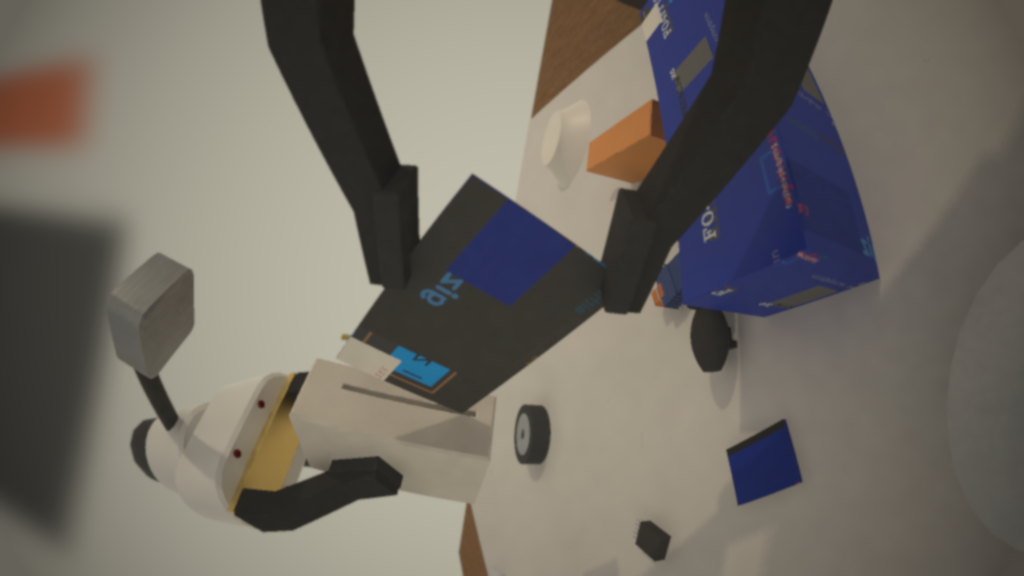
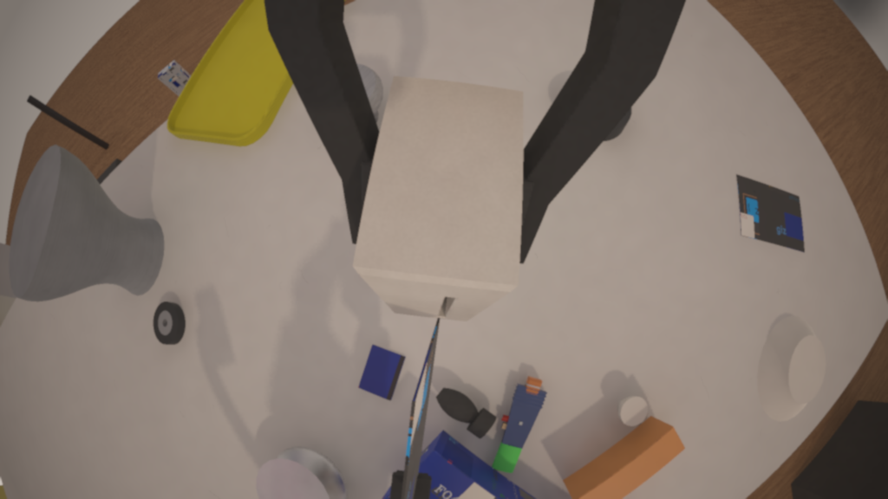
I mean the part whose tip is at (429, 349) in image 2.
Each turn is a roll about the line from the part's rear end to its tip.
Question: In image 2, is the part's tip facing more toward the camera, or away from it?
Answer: toward

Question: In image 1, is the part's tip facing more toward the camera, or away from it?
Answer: away

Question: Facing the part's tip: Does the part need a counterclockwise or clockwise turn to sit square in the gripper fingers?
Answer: counterclockwise
